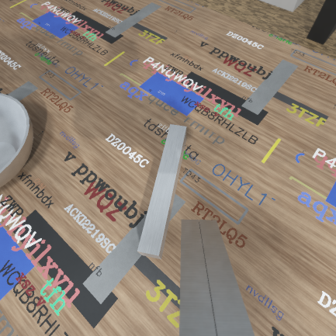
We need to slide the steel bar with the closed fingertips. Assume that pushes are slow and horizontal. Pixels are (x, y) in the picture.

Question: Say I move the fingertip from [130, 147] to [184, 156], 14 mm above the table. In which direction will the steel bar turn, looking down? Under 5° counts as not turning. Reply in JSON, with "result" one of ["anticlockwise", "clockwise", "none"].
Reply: {"result": "clockwise"}
